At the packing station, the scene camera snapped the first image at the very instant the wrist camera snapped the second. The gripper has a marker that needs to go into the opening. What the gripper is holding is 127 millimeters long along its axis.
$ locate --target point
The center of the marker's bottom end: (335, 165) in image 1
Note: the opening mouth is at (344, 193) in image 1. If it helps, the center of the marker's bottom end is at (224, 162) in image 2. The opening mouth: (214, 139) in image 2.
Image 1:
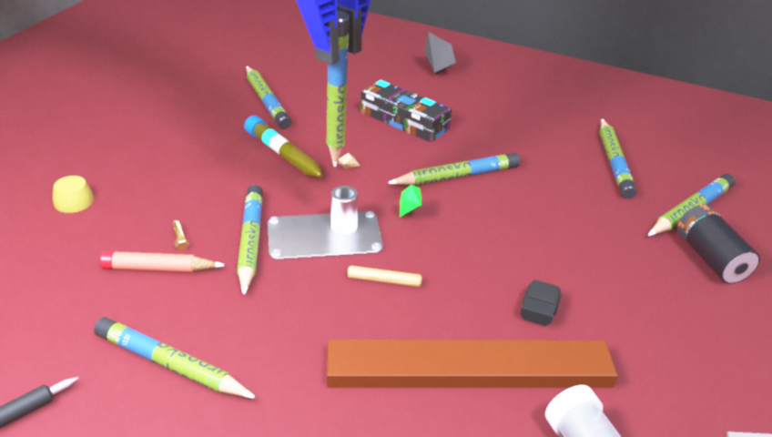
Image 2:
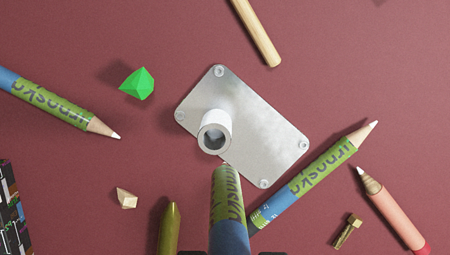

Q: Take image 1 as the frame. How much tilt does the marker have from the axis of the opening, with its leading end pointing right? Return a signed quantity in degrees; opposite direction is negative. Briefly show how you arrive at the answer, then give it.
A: Leading end at (335, 165)
50 mm back along its center line: (336, 112)
If it were straight, that would be at (334, 108)
The difference has a component of 1.6 px right
At about 1.38 px/mm, that's 1.6 / 1.38 = 1.2 mm
Its rear end leans asin(1.2 / 50) = 1° that way, so its leading end points left
Answer: -1

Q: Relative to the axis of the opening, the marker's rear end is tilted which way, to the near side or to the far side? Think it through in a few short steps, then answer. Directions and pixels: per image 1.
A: If it were straight, the marker would be seen about 56° from end-on
It's seen about 51° from end-on
Its rear end leans 56 - 51 = 5° to the near side, so its leading end points to the far side
Answer: near side

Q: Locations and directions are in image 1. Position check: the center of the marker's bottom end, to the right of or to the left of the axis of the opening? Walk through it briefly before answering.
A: Leading end at (335, 165), opening at (344, 193)
Gap along the axis ≈ 27.9 mm
Pushed straight in, it lands at (335, 195)
Its miss has a component of 9.4 px left
Scale that way ≈ 1.27 px/mm
Offset = 9.4 / 1.27 = 7.4 mm
Answer: left

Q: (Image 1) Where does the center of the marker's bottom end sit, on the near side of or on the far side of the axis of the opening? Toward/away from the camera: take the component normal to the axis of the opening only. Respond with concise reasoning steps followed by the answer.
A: Image 1: leading end at (335, 165), opening at (344, 193)
Image 2: leading end at (224, 162), opening at (214, 139)
Let g be the gap along the axis, d the offset away from image 1's camera, and s the offset to the right in image 1
s ≈ -7.5 mm
In image 1 it looks 20.9 mm out along the axis: 0.81 g + 0.59 d = 20.9
In image 2 it looks 7.6 mm across the axis (right is positive): -0.61 d - 0.79 s = 7.6
Solving: g = 27.8 mm, d = -2.7 mm
Answer: near side
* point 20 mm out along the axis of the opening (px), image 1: (344, 172)
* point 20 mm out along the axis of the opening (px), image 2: (212, 151)
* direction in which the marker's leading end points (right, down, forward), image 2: [-0.02, -0.24, 0.97]
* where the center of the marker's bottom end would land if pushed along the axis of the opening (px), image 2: (225, 144)
